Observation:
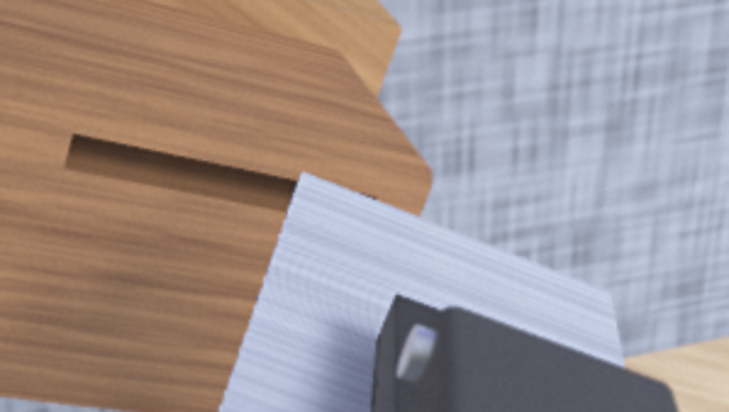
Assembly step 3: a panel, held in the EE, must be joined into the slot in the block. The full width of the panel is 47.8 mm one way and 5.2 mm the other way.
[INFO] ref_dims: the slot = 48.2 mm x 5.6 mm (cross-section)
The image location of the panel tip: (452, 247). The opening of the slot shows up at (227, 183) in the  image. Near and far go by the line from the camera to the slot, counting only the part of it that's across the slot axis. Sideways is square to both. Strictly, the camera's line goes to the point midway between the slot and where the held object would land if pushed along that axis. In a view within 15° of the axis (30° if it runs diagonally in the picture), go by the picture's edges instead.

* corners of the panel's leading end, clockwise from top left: (302, 171), (610, 291), (595, 321), (290, 203)
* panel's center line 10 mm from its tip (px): (450, 274)
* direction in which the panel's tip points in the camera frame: [0.03, -0.47, 0.88]
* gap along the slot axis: 22.9 mm
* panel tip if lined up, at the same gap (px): (266, 258)
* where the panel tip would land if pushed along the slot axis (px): (400, 176)
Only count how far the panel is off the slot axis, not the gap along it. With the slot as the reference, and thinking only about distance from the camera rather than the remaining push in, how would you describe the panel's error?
Further from the camera than the target
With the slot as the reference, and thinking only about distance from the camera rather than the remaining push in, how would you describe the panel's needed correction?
Closer to the camera
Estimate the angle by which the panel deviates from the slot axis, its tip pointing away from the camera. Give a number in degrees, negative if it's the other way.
18.4
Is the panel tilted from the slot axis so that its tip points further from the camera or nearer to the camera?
further
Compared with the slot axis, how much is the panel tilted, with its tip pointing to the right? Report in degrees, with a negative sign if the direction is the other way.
15.0
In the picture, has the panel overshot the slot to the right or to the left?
It has overshot to the right.
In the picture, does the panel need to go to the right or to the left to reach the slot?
It needs to go to the left.
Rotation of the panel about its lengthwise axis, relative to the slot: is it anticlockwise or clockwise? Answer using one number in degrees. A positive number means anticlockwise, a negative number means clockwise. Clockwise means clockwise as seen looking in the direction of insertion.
-0.9
